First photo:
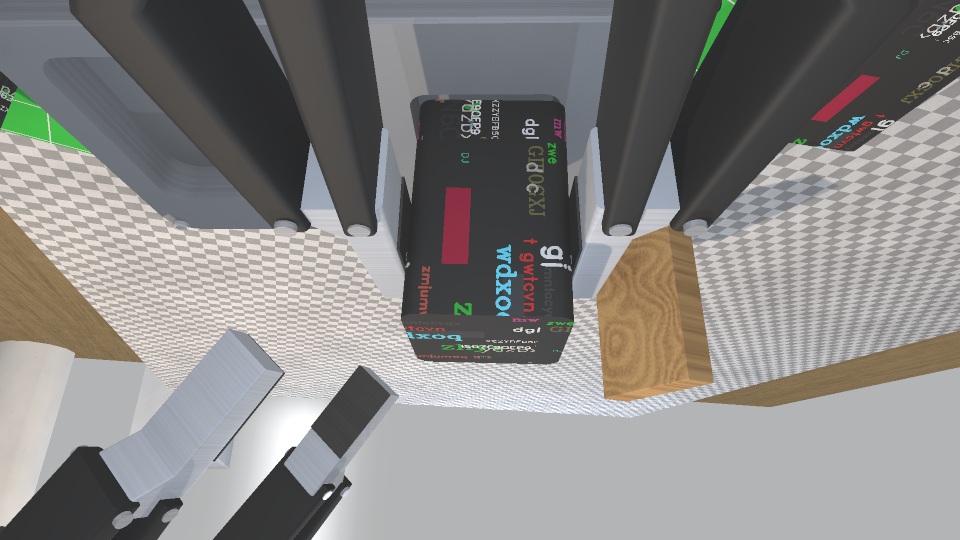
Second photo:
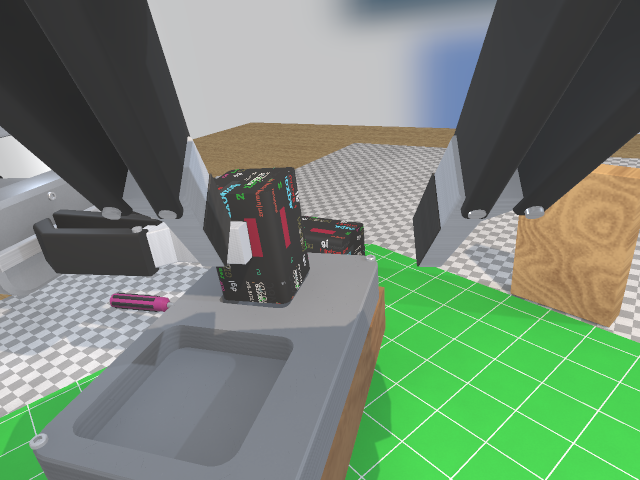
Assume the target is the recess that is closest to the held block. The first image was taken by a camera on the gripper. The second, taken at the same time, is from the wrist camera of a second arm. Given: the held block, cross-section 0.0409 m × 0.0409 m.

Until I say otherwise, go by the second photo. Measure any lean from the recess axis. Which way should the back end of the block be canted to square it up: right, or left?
It should be canted right.
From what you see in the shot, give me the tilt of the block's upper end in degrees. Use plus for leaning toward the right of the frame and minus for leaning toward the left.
-2.0°
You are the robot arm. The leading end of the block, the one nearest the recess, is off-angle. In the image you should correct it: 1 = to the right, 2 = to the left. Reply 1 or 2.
2
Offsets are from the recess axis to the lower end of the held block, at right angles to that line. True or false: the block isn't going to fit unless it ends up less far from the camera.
True
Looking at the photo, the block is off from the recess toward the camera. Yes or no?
No
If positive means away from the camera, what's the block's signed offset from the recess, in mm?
+1.3 mm
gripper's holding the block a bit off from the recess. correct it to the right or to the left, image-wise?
to the left
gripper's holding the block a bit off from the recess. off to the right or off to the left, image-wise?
to the right
